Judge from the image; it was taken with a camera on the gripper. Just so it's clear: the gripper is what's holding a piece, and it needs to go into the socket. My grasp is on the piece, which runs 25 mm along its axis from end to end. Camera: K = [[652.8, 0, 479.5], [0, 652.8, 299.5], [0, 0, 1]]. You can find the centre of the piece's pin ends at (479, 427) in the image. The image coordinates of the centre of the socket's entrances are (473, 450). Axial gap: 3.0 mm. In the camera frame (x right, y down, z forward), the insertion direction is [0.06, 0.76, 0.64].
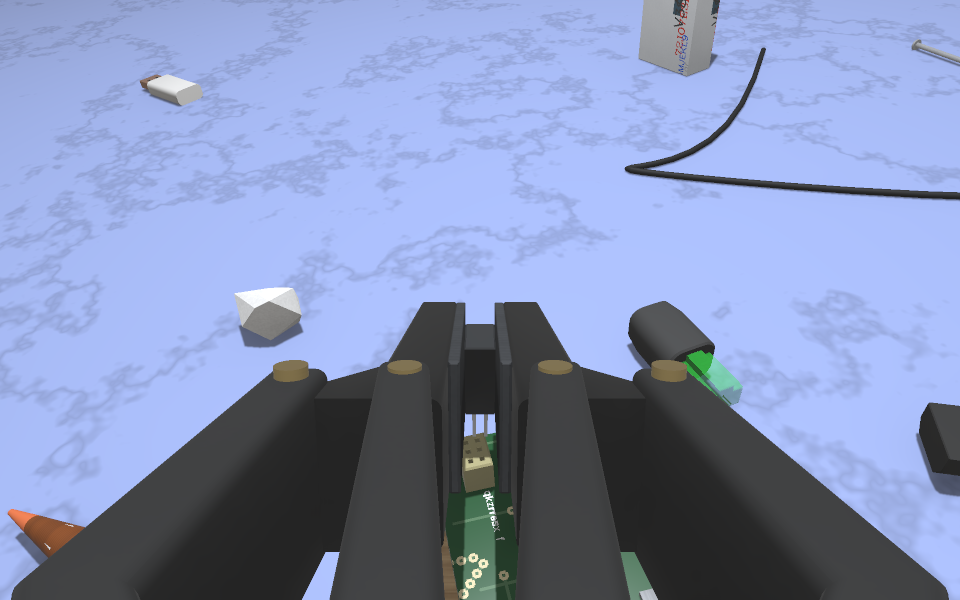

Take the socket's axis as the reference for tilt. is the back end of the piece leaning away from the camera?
yes
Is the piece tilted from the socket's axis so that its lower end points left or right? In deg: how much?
Left, 4.2°
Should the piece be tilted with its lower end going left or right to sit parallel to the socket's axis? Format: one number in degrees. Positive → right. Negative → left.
4.2
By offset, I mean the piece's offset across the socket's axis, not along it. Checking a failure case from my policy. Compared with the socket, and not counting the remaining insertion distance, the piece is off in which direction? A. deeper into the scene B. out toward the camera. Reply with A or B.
A
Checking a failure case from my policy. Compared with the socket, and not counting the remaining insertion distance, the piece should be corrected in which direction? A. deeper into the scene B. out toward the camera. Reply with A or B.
B
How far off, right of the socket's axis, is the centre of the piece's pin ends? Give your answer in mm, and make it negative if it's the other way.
1.9
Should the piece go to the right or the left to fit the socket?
It should go to the left.
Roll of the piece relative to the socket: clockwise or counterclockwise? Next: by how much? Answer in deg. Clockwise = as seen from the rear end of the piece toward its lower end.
Clockwise, 12.1°
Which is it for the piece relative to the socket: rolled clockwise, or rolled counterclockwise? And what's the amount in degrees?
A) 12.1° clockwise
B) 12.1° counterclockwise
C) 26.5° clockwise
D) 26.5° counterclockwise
A
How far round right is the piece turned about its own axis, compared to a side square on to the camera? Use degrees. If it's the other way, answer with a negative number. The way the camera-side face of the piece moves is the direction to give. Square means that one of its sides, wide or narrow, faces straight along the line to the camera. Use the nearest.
0.0
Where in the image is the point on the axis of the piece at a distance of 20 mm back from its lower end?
(479, 354)
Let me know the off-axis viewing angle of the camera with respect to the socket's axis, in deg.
37.2°
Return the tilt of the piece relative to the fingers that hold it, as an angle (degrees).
70.7°
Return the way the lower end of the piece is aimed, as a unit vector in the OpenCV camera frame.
[0.00, 0.85, 0.53]
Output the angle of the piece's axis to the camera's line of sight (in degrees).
46.9°
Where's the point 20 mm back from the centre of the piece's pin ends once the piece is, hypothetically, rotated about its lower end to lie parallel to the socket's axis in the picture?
(473, 363)
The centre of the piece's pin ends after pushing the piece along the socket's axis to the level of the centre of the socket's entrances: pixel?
(480, 435)
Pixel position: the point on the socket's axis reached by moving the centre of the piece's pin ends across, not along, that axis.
(472, 441)
